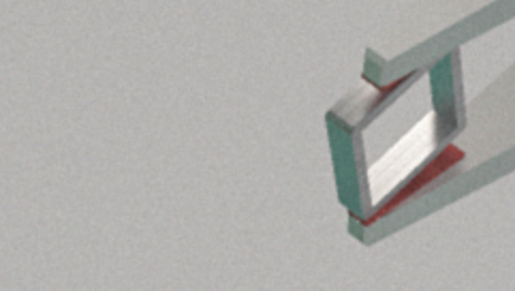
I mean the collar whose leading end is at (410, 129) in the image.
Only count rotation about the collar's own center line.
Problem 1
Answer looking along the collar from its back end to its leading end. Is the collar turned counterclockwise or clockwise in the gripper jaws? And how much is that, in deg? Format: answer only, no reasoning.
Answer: Clockwise, 13 degrees

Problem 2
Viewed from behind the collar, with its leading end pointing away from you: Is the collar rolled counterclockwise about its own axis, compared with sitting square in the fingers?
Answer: No

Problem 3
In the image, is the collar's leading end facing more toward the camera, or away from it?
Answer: Toward

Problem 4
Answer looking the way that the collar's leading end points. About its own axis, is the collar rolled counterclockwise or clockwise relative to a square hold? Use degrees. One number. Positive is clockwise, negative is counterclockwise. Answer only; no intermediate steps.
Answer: 13
